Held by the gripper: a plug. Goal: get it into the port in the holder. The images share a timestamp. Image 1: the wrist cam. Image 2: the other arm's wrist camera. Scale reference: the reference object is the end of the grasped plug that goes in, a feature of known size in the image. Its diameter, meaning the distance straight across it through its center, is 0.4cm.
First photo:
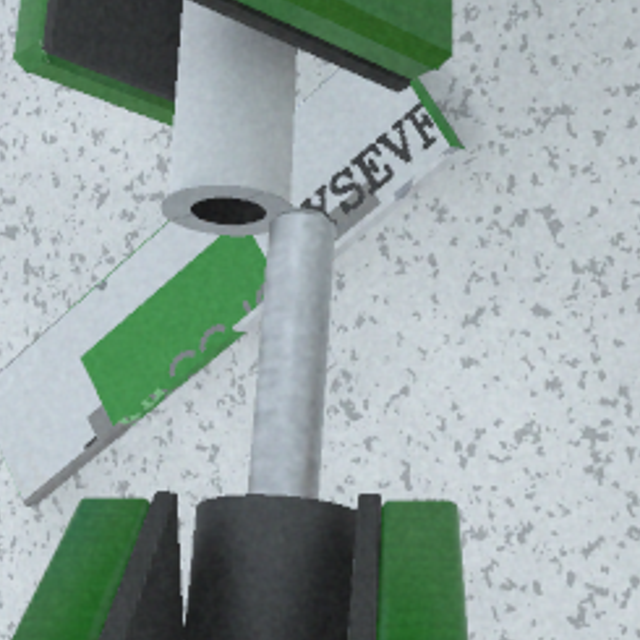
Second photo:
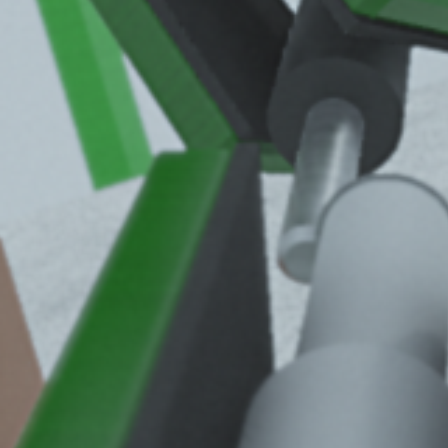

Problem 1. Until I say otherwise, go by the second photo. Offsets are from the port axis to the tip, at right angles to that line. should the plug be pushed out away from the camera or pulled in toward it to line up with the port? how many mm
pulled in toward the camera, 2.9 mm
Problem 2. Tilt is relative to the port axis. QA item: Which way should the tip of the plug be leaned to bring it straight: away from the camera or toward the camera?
The tip should be leaned 2° toward the camera.
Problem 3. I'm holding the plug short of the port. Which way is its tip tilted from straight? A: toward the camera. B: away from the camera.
B
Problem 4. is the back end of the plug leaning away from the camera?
no
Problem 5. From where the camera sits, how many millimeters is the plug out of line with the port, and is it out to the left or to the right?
4.4 mm, to the left
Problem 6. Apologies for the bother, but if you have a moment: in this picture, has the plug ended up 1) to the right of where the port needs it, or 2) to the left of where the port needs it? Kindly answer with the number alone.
2
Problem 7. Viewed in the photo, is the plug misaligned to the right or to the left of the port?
Left
